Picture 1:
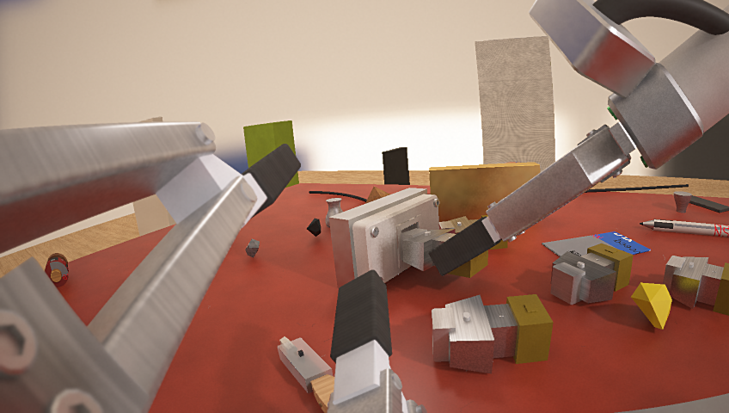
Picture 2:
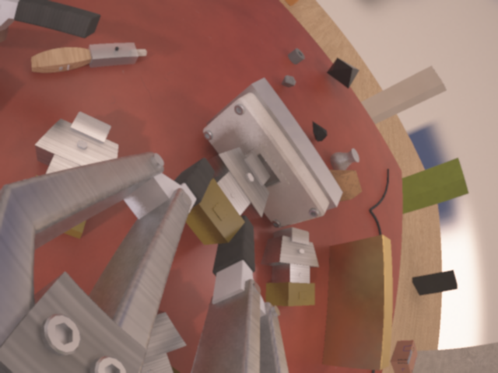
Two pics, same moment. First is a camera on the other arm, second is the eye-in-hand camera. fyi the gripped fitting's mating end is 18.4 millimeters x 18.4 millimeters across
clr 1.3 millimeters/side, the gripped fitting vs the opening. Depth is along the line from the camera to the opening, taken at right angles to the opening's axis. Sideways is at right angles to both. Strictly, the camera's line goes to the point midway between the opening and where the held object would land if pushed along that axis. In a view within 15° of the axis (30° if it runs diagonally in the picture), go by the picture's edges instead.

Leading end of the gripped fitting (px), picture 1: (407, 243)
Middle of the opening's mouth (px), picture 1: (410, 241)
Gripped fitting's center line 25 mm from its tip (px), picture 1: (439, 248)
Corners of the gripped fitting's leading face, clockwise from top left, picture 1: (400, 233), (414, 228), (414, 252), (400, 259)
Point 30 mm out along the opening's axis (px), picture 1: (449, 246)
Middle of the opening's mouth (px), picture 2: (258, 173)
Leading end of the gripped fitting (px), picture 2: (252, 167)
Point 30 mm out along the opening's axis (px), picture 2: (232, 202)
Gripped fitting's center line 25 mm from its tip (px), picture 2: (230, 190)
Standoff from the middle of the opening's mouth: 1 mm
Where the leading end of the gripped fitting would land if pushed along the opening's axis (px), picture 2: (253, 166)
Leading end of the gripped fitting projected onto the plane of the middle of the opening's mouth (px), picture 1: (406, 243)
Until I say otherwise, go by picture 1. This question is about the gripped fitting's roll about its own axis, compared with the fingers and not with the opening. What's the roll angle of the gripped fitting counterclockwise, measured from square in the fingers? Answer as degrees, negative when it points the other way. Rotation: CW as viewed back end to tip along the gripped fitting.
0
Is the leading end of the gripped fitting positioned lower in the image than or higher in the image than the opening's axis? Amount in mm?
2 mm lower
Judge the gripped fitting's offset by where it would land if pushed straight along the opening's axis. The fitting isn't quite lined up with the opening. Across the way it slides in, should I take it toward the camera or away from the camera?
away
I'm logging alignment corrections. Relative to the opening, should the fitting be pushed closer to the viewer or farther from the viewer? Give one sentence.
It should be pushed farther from the viewer.
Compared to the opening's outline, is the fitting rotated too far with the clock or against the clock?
with
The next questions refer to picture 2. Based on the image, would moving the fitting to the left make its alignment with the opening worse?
Yes
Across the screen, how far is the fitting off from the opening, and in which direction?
5 mm to the left
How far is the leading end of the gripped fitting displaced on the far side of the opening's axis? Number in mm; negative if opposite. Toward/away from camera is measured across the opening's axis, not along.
-1
